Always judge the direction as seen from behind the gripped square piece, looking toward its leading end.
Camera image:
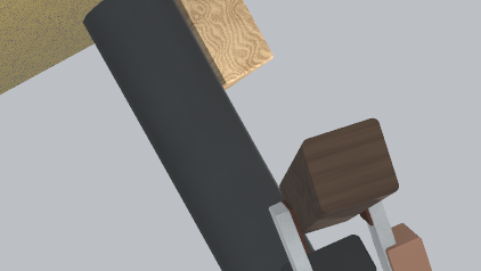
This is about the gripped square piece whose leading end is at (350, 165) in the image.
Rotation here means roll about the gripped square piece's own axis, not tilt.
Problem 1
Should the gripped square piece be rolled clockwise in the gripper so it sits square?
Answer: yes
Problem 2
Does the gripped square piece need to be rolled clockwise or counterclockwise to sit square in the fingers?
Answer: clockwise
